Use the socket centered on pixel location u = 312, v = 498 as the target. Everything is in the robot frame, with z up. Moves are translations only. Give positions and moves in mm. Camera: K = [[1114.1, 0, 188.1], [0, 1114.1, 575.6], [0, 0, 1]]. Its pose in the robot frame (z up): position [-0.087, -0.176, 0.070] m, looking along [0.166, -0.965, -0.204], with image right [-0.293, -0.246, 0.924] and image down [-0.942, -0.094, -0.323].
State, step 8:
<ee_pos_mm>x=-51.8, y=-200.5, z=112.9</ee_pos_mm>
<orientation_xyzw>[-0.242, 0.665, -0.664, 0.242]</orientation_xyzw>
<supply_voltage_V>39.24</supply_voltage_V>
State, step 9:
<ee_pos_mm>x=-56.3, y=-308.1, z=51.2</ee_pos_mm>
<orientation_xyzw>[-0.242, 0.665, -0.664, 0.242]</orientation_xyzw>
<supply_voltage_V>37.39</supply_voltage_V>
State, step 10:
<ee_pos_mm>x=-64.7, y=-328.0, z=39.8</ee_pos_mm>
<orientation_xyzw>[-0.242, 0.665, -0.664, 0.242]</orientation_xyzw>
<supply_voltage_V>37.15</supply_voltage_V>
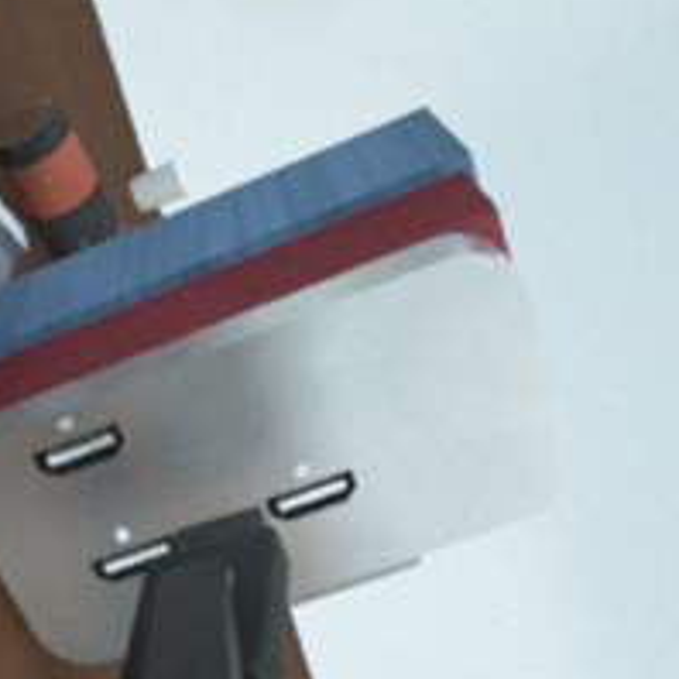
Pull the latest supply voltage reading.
37.15 V
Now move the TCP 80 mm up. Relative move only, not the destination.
x=0.0, y=0.0, z=80.0
